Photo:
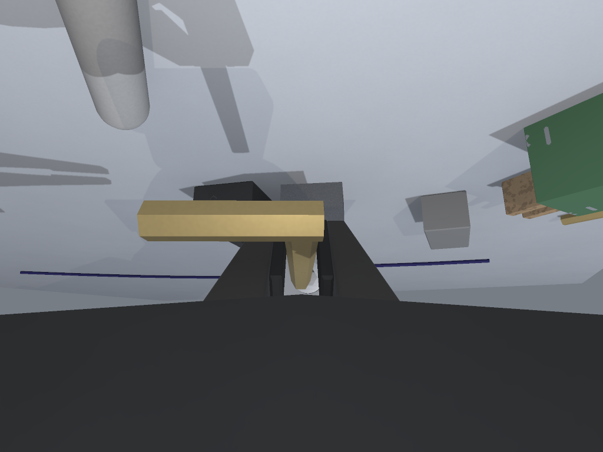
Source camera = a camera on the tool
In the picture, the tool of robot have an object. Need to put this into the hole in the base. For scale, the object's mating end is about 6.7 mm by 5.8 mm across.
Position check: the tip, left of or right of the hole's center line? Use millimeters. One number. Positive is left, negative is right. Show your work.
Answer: Tip at (300, 280), hole at (308, 277)
Gap along the axis ≈ 21.6 mm
Pushed straight in, it lands at (308, 287)
Its miss has a component of 0.1 px right
Scale that way ≈ 2.48 px/mm
Offset = 0.1 / 2.48 = 0.0 mm
Answer: 0.0

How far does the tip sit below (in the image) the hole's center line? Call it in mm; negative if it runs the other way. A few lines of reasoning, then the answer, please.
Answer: Tip at (300, 280), hole at (308, 277)
Gap along the axis ≈ 21.6 mm
Pushed straight in, it lands at (308, 287)
Its miss has a component of 10.3 px down in the image
Scale that way ≈ 2.51 px/mm
Offset = 10.3 / 2.51 = 4.1 mm
Answer: 4.1

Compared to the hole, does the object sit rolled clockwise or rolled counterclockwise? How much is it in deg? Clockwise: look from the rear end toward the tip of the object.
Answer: 0°

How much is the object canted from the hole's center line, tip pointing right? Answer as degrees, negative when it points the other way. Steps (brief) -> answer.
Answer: Tip at (300, 280)
50 mm back along its center line: (301, 249)
If it were straight, that would be at (268, 251)
The difference has a component of 32.4 px right
At about 4.64 px/mm, that's 32.4 / 4.64 = 7.0 mm
Its rear end leans asin(7.0 / 50) = 8° that way, so its tip points left
Answer: -8

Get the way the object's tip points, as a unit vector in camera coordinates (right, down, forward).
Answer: [0.00, 0.28, 0.96]

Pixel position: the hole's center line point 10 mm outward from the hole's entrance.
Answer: (304, 273)

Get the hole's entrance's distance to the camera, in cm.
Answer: 14.9 cm

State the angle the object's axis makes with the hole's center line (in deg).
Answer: 8
